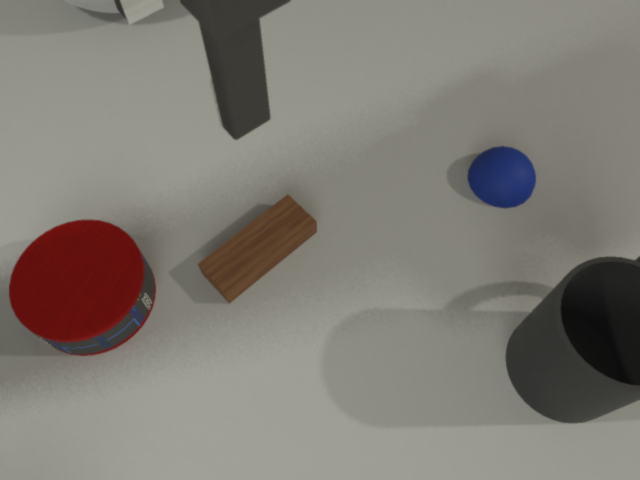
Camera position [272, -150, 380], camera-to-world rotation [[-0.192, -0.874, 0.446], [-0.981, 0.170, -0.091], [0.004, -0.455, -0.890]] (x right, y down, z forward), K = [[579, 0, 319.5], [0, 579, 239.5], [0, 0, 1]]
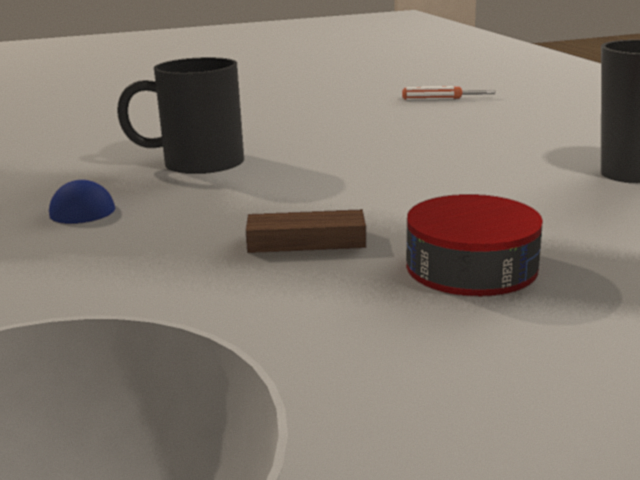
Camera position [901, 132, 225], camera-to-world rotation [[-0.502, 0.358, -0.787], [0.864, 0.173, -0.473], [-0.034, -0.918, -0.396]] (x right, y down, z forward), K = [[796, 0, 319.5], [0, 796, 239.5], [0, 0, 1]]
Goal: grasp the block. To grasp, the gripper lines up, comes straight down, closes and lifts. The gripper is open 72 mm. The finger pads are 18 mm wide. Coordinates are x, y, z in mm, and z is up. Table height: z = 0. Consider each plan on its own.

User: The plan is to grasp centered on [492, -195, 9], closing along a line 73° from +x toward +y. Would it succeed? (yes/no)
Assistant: no

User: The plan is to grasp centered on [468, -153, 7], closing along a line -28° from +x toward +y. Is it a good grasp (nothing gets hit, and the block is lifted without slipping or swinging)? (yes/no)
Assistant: no

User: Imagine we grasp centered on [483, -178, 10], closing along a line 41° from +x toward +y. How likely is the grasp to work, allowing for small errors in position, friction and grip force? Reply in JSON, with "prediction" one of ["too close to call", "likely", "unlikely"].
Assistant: {"prediction": "likely"}

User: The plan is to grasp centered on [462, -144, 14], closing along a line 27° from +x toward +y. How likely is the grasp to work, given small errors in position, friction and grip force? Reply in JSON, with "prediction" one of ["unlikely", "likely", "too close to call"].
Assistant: {"prediction": "likely"}

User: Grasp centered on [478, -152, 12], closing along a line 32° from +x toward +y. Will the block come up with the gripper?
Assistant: Yes.
